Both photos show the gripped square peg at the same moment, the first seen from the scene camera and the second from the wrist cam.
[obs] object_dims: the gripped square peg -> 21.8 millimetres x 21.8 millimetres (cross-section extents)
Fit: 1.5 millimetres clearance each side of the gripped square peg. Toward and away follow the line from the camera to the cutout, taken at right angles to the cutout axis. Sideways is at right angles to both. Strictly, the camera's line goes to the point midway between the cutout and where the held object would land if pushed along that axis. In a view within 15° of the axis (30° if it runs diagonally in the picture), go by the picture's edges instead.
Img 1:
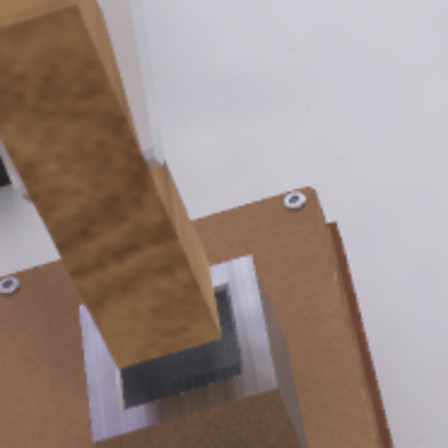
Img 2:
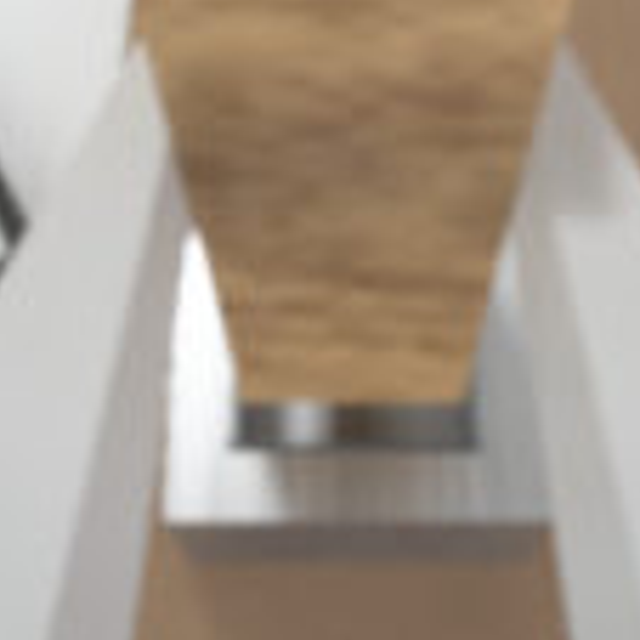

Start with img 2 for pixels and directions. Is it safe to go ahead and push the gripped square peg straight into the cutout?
Yes. It's lined up and straight, so slide it straight in.
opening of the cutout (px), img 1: (175, 345)
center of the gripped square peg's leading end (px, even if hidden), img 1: (165, 318)
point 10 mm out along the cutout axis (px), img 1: (160, 314)
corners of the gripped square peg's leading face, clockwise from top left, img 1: (115, 298), (205, 271), (217, 339), (124, 366)
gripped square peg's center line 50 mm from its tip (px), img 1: (84, 144)
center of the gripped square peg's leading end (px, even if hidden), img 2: (351, 287)
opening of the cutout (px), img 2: (357, 313)
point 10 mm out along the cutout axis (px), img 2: (357, 285)
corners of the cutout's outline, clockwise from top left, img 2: (248, 196), (465, 196), (478, 442), (236, 442)
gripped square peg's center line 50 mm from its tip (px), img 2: (351, 92)
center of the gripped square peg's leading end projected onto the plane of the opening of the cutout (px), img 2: (351, 311)
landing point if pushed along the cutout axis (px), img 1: (178, 344)
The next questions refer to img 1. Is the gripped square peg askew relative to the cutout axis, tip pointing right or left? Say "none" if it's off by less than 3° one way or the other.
none
